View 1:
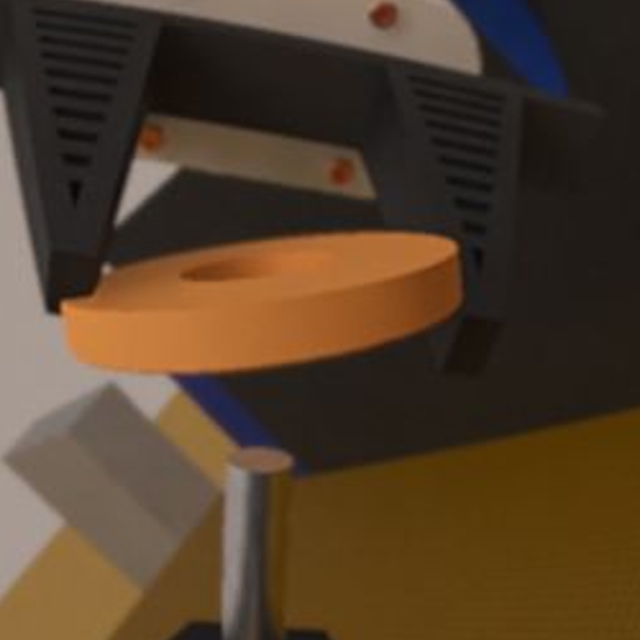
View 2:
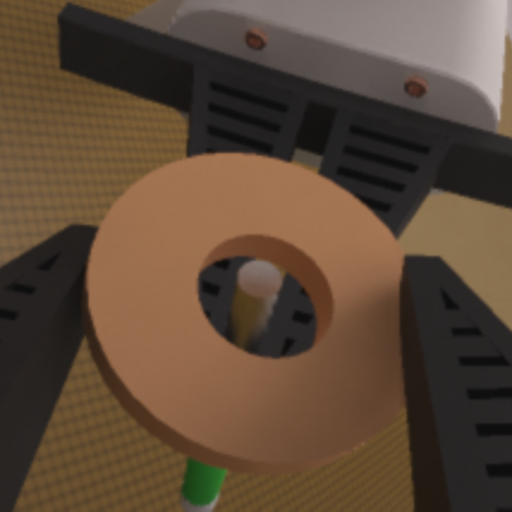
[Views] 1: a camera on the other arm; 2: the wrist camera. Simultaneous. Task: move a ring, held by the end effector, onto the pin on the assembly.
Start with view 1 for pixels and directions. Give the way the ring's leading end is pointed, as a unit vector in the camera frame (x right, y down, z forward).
[0.12, 0.98, 0.17]
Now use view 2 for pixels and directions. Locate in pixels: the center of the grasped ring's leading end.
(252, 314)
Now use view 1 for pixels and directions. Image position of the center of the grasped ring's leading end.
(264, 316)
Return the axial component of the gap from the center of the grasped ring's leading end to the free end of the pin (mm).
11.1
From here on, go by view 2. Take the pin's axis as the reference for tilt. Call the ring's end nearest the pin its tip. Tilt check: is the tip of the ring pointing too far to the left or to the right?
left
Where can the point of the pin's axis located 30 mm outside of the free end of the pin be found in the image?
(296, 141)
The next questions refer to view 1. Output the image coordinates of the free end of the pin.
(259, 459)
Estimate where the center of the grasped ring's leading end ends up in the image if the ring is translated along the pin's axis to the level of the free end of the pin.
(259, 419)
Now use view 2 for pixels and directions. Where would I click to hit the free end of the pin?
(259, 278)
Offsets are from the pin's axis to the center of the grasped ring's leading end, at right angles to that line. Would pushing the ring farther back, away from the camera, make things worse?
No
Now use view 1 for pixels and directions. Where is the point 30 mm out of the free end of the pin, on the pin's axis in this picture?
(274, 130)
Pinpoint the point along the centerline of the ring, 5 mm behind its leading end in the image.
(257, 269)
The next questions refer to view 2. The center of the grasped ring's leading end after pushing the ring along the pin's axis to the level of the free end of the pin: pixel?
(241, 352)
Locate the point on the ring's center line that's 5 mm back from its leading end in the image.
(265, 295)
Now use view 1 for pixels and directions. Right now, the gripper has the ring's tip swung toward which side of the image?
Right
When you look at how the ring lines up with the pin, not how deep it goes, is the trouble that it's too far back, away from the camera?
Yes
